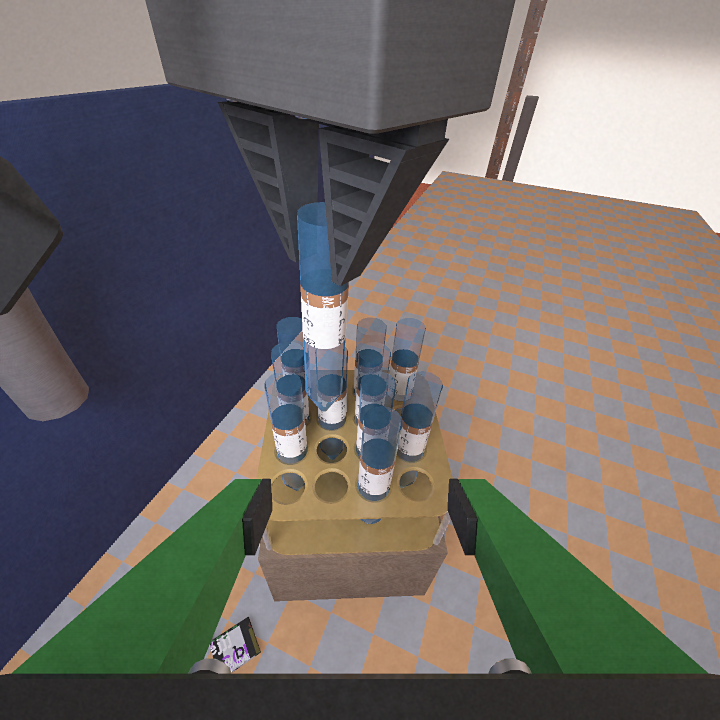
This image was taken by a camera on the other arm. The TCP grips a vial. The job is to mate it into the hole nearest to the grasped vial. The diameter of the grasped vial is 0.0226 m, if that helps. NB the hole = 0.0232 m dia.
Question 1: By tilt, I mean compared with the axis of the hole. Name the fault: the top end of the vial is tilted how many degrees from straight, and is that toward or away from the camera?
3 degrees toward the camera
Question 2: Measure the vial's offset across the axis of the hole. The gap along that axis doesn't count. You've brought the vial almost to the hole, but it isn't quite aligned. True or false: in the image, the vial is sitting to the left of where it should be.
True
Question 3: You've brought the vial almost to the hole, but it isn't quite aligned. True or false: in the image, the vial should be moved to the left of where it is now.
False
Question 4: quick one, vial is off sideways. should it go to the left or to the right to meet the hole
to the right
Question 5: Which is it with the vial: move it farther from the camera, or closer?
Move it farther from the camera, 2.9 mm.
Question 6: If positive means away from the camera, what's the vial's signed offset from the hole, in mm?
-2.9 mm
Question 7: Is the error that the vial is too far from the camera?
No
